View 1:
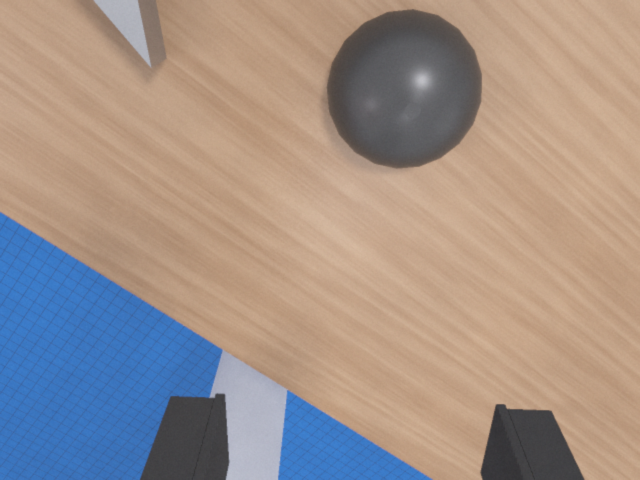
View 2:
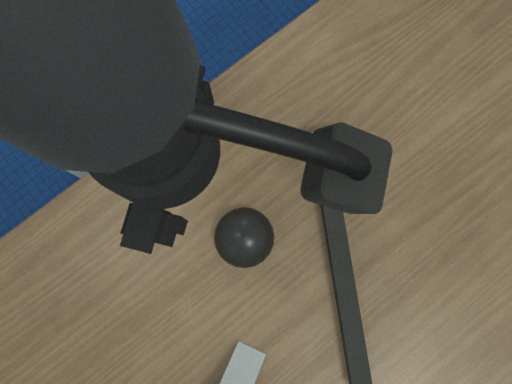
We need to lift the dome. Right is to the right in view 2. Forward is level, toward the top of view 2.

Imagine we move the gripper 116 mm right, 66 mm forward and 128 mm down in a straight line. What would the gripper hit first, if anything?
Nothing
